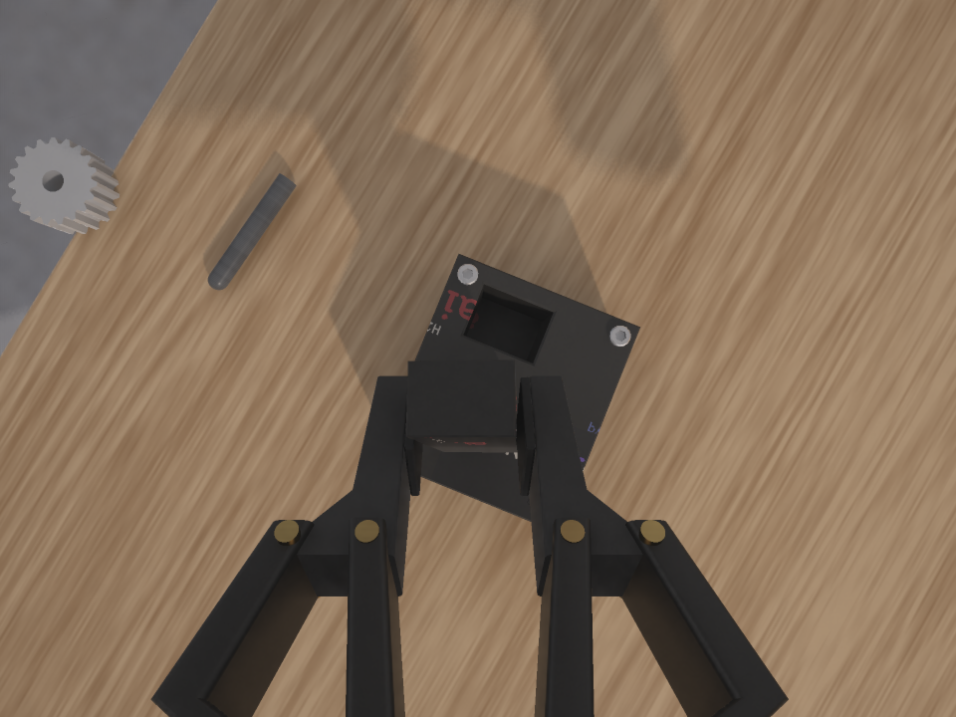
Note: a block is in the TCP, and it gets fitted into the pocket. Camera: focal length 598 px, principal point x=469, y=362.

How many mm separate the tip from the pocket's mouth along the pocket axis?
Hard to tell when looking along the axis: roughly 0 to 12 mm. A look from the side would settle it.
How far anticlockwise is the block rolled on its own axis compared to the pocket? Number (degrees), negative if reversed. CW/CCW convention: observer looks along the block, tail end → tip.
22
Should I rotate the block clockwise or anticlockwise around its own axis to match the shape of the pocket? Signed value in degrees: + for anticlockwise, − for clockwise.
-22
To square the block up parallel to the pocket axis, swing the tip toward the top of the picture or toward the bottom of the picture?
Up
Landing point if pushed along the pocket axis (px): x=480, y=424
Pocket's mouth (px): x=508, y=323
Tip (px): x=481, y=426
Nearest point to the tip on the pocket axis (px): x=510, y=320
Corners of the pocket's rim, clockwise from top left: x=484, y=283, x=553, y=312, x=533, y=363, x=463, y=335
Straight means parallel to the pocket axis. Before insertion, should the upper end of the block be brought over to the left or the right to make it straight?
right
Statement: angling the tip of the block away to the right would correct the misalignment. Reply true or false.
false
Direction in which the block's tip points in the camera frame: [0.08, 0.20, 0.98]
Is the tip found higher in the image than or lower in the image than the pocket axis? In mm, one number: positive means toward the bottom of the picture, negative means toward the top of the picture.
32.7
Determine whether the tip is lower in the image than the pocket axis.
Yes
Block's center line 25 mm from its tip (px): x=474, y=417
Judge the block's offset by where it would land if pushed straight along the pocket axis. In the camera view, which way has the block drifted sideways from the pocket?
To the left
